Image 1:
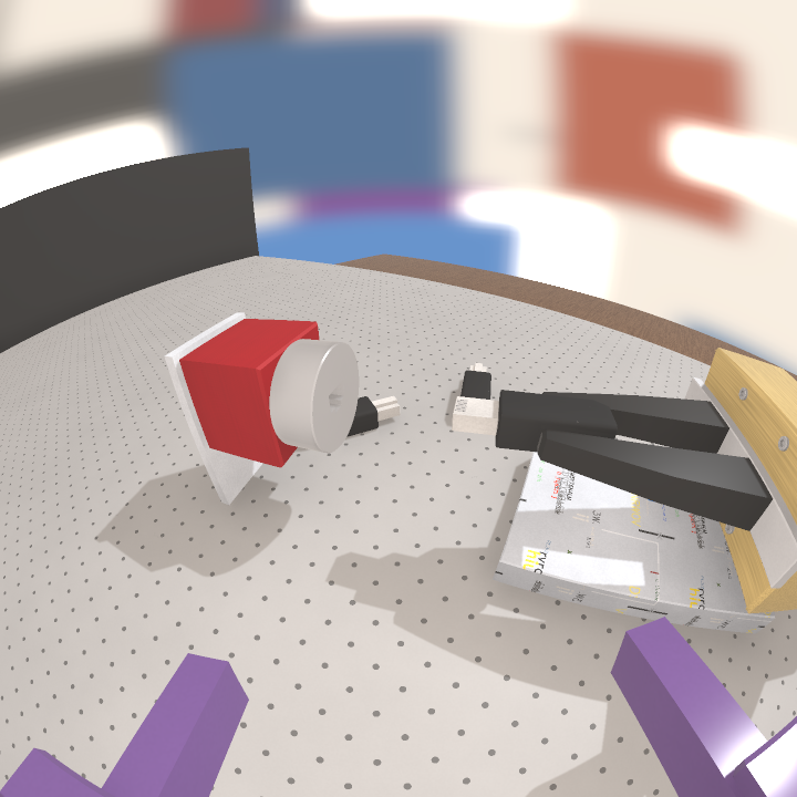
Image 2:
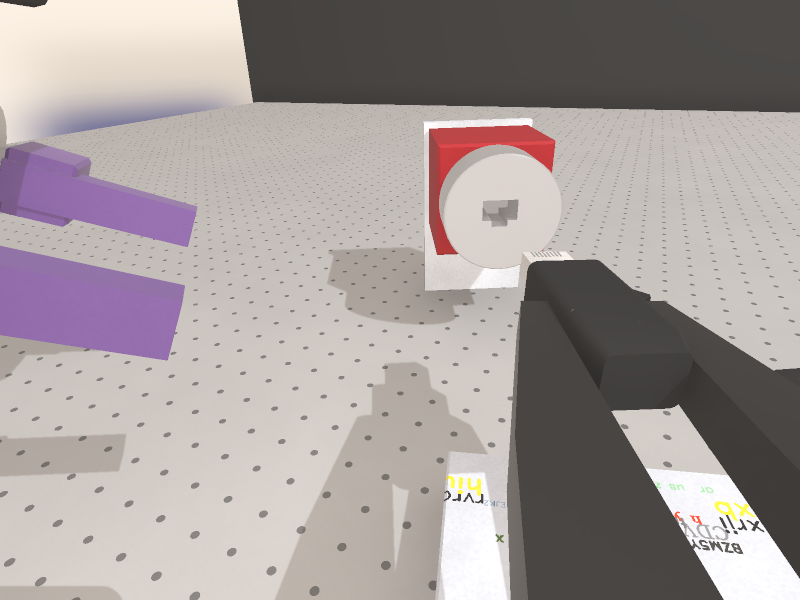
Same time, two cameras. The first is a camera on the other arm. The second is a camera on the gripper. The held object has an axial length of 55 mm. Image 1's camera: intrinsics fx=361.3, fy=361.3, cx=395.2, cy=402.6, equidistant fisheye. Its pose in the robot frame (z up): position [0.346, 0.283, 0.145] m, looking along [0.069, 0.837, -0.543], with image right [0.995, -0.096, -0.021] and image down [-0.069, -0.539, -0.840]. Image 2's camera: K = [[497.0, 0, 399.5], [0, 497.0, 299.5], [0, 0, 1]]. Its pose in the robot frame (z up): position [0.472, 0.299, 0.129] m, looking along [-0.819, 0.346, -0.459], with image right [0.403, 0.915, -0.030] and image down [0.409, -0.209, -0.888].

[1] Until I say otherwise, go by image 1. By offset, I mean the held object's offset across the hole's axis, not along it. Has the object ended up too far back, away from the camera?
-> Yes
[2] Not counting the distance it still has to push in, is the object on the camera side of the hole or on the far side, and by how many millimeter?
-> On the far side, 3.1 mm.
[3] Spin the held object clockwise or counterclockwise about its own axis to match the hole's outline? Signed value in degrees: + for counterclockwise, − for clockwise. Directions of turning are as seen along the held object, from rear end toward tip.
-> 2
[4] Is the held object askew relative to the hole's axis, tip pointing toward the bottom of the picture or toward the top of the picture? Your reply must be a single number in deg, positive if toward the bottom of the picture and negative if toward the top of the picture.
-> 2
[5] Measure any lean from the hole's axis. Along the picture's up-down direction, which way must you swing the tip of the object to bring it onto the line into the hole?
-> Upward
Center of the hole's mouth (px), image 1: (336, 396)
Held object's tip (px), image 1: (454, 413)
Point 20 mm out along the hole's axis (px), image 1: (389, 403)
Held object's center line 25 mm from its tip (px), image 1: (526, 420)
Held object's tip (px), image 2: (542, 263)
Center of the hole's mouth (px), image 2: (500, 210)
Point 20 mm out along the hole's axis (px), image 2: (513, 229)
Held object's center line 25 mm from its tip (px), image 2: (577, 304)
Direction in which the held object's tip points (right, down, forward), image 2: [-0.06, -0.44, 0.90]
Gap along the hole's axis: 42.2 mm
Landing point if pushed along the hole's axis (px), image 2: (507, 214)
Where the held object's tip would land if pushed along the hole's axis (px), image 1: (340, 396)
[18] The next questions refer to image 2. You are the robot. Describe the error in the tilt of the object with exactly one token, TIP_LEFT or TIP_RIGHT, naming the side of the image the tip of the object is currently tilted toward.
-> TIP_LEFT
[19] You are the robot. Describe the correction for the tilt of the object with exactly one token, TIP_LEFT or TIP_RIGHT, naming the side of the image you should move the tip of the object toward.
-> TIP_RIGHT
